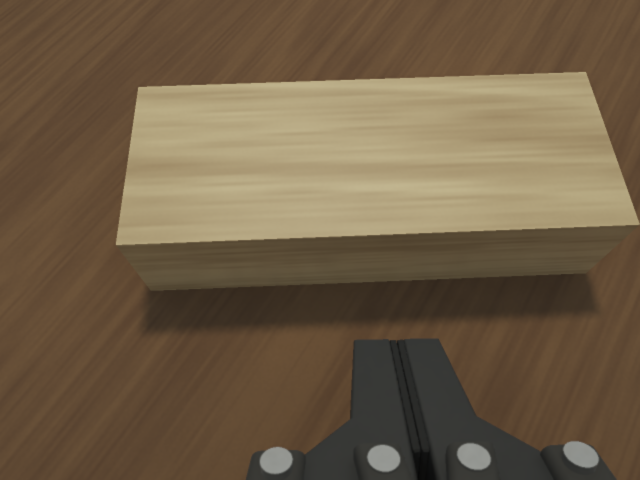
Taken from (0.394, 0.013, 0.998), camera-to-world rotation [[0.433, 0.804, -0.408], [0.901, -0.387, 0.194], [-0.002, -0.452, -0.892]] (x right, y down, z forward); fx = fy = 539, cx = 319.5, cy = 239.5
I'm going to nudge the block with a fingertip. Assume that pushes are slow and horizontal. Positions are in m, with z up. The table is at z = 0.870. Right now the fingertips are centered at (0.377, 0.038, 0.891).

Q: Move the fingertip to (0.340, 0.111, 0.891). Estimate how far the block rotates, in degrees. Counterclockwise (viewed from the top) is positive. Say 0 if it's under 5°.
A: 29

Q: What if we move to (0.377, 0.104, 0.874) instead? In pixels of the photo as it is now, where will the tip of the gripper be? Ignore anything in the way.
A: (616, 268)
